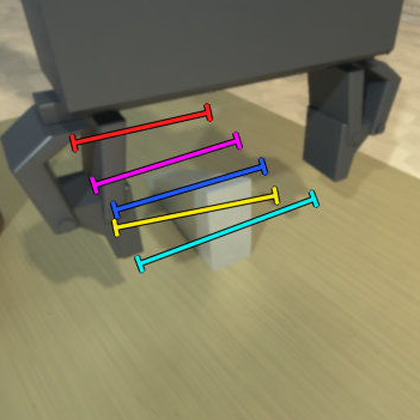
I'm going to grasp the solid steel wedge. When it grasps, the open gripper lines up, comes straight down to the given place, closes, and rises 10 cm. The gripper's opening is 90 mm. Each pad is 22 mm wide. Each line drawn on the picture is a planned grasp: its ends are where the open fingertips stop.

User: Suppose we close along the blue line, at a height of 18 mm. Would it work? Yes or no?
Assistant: Yes
